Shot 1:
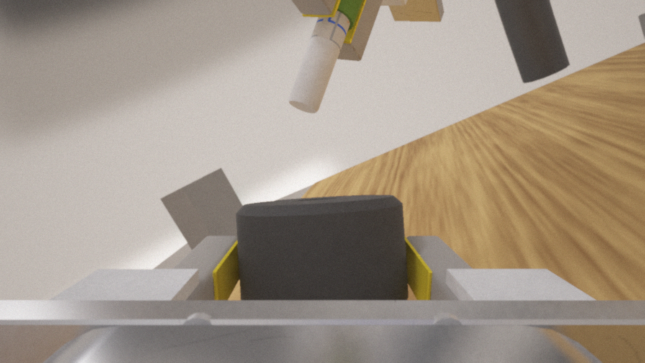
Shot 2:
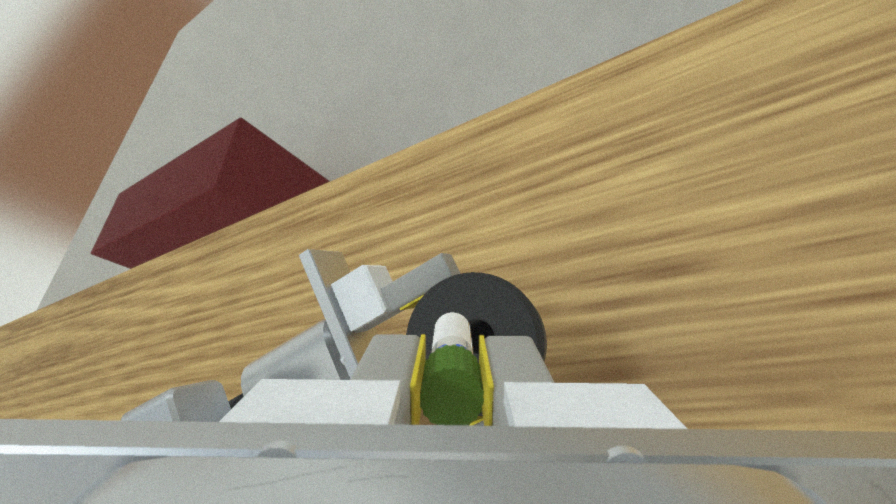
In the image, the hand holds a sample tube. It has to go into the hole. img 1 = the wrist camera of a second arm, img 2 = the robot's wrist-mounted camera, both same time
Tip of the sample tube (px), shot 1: [302, 107]
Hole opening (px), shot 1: [316, 199]
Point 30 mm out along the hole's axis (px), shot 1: [311, 101]
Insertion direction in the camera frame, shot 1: [0.06, 1.00, -0.01]
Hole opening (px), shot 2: [477, 336]
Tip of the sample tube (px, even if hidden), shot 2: [452, 328]
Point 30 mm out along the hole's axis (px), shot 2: [457, 336]
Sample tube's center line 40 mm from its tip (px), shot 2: [451, 395]
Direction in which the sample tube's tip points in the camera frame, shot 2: [0.01, -0.14, 0.99]
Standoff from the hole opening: 28 mm
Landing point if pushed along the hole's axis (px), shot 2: [471, 330]
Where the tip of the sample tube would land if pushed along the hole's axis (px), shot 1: [308, 199]

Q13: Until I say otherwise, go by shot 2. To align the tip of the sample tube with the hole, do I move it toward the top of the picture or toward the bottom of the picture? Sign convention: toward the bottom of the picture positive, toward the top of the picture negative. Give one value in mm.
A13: 2

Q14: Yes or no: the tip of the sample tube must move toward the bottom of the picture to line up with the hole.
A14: Yes

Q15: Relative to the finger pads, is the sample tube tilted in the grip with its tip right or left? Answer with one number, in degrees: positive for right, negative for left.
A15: 0

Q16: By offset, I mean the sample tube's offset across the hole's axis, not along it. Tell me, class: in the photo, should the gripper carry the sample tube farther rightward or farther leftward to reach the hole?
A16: It should carry it farther rightward.

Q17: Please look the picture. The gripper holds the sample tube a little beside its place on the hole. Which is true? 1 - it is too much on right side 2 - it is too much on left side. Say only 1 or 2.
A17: 2

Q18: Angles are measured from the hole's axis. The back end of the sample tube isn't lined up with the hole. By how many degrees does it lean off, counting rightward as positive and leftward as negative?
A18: +12°

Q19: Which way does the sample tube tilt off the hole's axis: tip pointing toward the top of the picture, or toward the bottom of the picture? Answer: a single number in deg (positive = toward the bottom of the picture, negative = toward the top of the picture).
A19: -19

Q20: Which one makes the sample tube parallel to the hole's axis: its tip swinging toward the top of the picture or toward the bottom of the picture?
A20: Down
